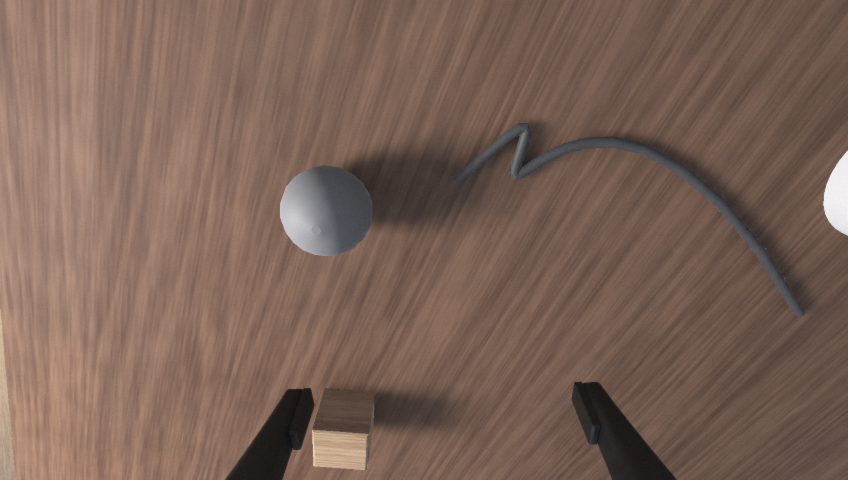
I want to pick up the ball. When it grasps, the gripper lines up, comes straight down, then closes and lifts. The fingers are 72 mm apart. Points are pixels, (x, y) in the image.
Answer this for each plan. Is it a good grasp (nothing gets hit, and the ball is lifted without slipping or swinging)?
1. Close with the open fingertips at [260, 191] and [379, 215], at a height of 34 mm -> Yes.
